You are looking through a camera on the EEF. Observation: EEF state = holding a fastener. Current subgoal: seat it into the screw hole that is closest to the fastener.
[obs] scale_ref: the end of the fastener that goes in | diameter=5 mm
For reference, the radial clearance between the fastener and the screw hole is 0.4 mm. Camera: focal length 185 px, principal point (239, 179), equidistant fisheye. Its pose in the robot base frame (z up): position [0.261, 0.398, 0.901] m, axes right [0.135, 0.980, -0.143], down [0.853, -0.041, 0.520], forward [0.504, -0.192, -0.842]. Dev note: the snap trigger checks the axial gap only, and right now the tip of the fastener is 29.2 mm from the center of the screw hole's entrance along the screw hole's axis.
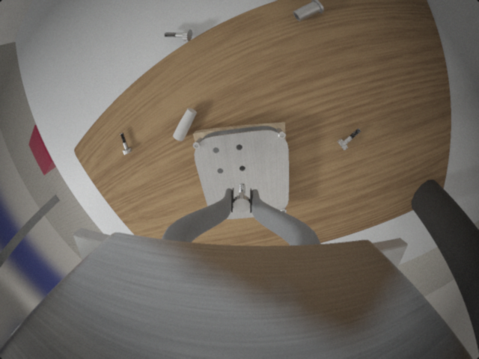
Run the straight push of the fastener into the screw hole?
Yes. It's lined up and straight, so push it straight in.

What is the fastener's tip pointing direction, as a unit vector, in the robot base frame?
[0.01, -0.12, -0.99]

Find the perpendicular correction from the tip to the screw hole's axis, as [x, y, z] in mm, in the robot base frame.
[0.0, -0.1, 0.0]

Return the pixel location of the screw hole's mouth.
(242, 168)

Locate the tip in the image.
(242, 185)

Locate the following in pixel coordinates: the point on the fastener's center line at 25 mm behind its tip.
(241, 205)

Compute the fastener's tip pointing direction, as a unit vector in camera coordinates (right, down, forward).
[0.02, -0.51, 0.86]

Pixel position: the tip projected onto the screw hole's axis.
(242, 185)

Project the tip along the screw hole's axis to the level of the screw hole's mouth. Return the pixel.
(242, 168)

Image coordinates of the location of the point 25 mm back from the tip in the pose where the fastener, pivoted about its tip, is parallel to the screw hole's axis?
(241, 205)
